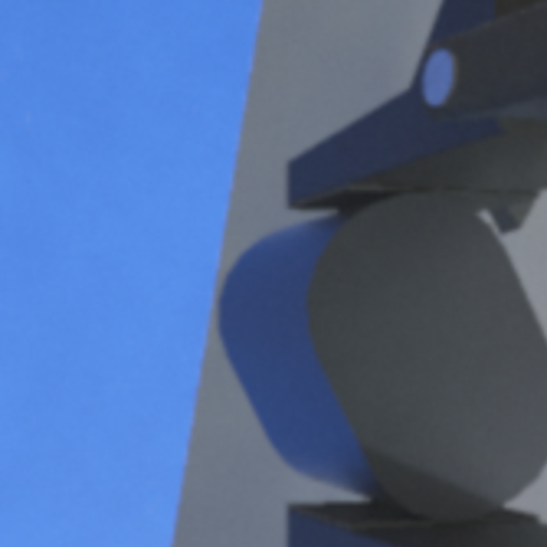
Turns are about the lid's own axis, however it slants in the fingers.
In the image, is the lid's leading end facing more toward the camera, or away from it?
Away
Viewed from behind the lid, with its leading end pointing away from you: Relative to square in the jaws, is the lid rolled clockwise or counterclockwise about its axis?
Counterclockwise
